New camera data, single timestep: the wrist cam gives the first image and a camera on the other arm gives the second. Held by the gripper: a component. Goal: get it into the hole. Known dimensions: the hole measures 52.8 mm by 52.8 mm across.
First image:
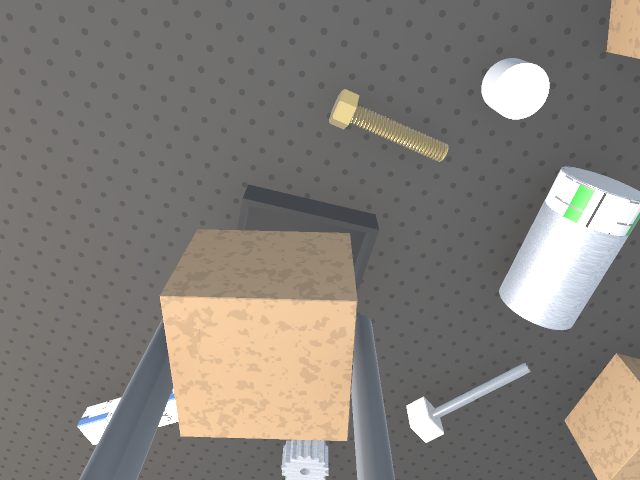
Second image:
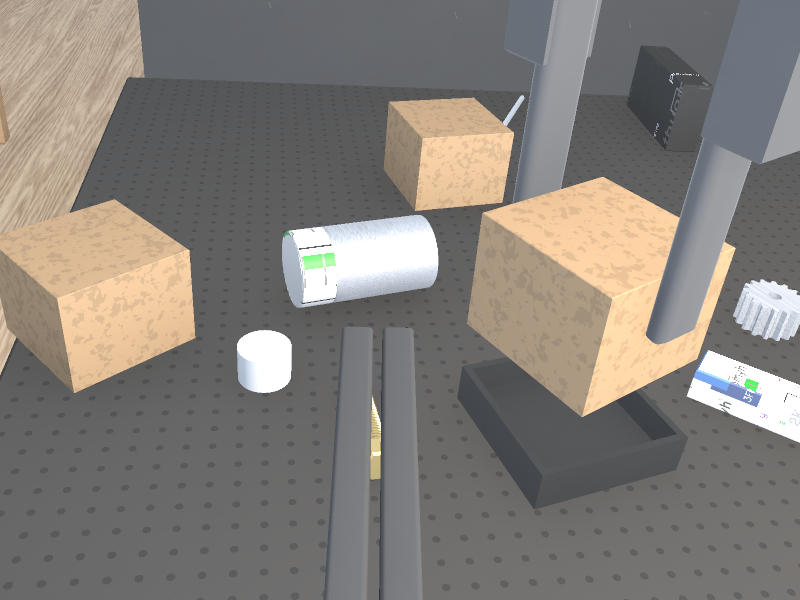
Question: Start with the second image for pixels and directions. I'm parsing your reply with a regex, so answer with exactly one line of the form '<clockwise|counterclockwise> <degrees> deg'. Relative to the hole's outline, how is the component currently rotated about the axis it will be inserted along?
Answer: counterclockwise 13 deg
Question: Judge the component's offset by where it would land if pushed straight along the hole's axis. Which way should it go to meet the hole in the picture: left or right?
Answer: Right
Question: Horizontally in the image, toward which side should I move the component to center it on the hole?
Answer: The right.
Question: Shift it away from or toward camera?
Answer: Away
